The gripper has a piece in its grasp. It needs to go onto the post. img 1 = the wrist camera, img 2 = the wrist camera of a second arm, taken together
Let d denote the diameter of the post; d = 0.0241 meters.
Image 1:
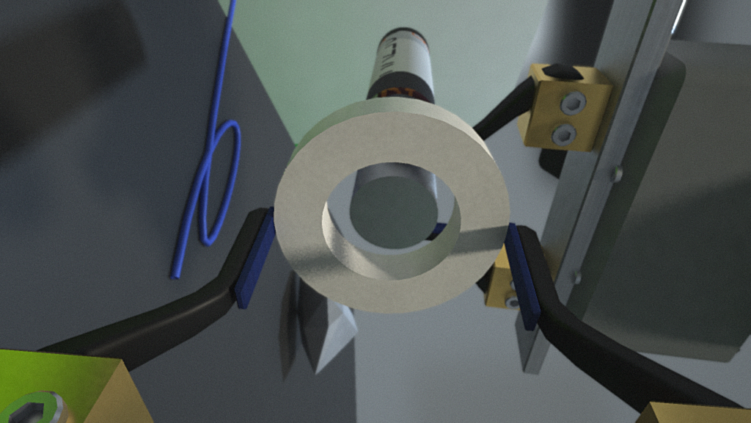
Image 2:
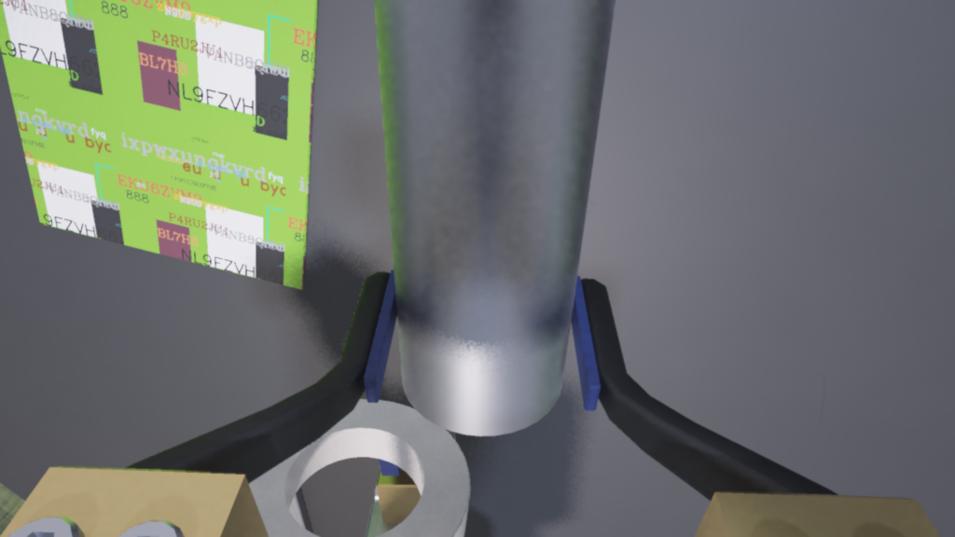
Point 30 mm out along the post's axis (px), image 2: (478, 494)
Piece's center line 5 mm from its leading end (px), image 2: (356, 497)
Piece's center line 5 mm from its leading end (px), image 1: (390, 216)
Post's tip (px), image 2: (482, 372)
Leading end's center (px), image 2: (356, 478)
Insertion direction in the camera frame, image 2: [0.02, -0.83, -0.55]

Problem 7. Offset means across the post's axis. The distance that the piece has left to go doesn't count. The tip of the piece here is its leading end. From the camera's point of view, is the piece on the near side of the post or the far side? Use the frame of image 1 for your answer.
The near side.

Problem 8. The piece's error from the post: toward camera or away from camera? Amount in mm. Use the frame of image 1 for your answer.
Toward camera, 22.1 mm.
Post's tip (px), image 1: (393, 214)

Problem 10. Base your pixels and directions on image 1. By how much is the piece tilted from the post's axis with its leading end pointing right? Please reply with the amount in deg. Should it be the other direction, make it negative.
-3

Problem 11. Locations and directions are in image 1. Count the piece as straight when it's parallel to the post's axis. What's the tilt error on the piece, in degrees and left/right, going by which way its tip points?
3° left
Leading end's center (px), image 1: (390, 203)
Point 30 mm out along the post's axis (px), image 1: (388, 293)

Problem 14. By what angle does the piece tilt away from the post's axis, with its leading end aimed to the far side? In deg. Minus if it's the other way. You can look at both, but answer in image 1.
4
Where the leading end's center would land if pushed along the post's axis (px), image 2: (338, 363)
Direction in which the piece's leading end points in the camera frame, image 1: [0.01, -0.51, 0.86]
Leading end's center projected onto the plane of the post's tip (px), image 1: (395, 140)
